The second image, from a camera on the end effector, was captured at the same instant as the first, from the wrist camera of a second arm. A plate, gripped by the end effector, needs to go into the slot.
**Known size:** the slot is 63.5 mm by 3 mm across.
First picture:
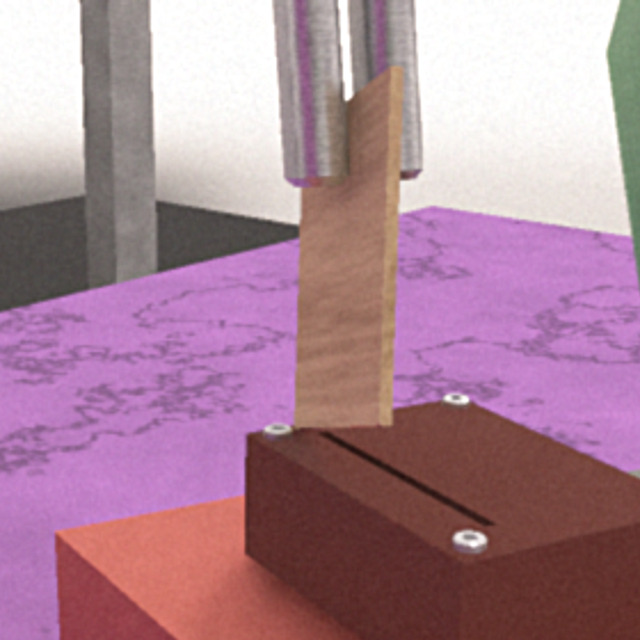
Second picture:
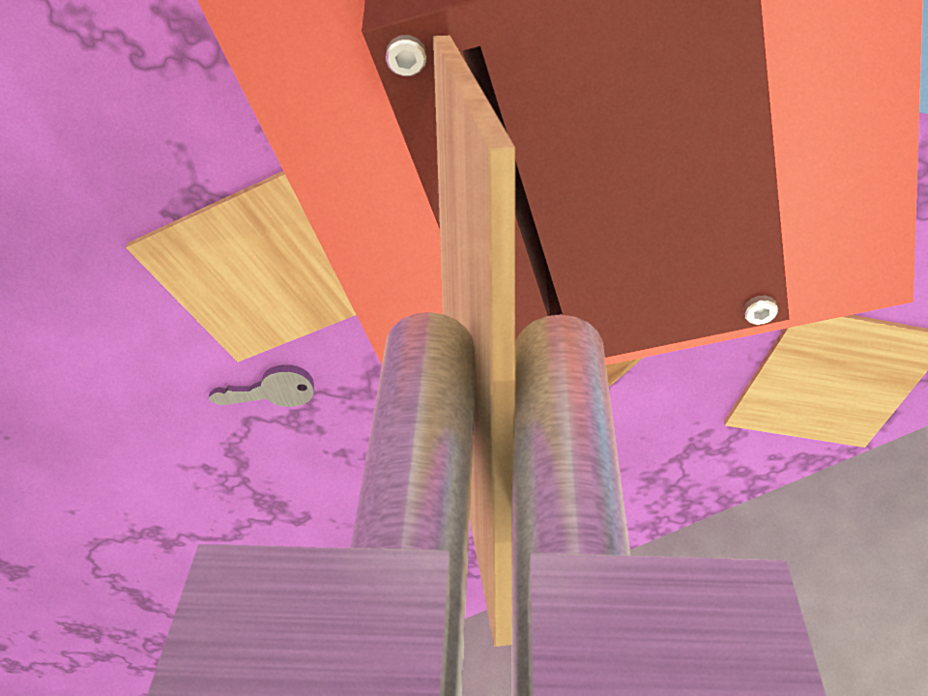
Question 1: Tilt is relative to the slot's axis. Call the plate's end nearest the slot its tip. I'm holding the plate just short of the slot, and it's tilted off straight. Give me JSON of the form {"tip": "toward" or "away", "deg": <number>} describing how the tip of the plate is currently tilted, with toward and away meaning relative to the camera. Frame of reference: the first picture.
{"tip": "toward", "deg": 20}

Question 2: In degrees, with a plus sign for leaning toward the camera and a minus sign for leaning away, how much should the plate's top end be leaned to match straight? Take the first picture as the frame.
+20°

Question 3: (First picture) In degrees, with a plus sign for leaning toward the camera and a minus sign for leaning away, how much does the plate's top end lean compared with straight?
-20°

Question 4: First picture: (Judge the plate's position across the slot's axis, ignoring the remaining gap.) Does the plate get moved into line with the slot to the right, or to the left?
right

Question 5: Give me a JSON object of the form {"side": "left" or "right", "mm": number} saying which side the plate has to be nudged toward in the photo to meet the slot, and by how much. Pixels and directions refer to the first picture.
{"side": "right", "mm": 13}

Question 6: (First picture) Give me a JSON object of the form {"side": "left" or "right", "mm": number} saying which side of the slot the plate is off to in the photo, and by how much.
{"side": "left", "mm": 13}

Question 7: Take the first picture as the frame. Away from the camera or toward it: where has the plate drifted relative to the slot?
Toward it
